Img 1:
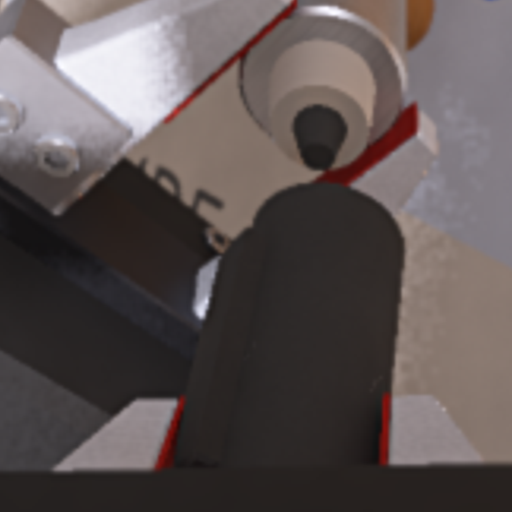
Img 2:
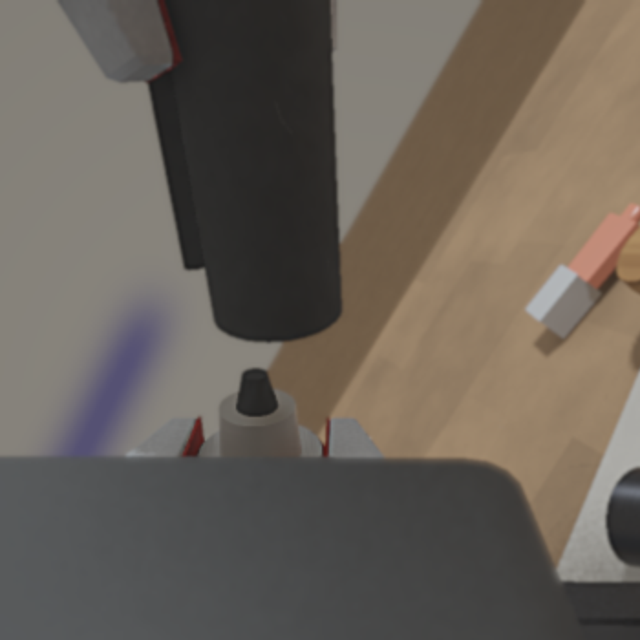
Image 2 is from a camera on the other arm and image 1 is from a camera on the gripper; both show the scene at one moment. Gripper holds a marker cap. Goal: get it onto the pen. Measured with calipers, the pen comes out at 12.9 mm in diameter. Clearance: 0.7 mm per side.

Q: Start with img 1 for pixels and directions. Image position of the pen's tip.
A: [317, 157]
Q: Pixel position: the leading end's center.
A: [328, 243]
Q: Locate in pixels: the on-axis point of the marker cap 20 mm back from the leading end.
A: [307, 374]
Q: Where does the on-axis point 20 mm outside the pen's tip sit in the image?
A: [309, 276]
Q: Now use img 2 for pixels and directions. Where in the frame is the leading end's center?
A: [278, 313]
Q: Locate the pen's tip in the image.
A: [254, 373]
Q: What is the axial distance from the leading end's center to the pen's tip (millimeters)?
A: 10
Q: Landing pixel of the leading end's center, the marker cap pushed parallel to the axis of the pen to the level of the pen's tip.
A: [281, 379]
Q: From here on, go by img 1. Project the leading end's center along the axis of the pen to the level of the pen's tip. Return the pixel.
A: [332, 187]
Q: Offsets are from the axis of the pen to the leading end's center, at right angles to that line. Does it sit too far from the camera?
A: Yes.
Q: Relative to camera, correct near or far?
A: Near
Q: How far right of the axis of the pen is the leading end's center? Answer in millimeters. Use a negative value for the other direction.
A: +2
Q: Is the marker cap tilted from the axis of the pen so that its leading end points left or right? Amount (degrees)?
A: 4° right
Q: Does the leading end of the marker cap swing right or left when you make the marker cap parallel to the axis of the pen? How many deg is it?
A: 4° left
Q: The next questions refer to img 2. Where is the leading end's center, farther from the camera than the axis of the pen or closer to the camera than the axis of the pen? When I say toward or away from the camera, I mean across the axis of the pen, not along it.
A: Closer
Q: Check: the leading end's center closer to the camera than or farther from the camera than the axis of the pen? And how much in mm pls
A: 2 mm closer
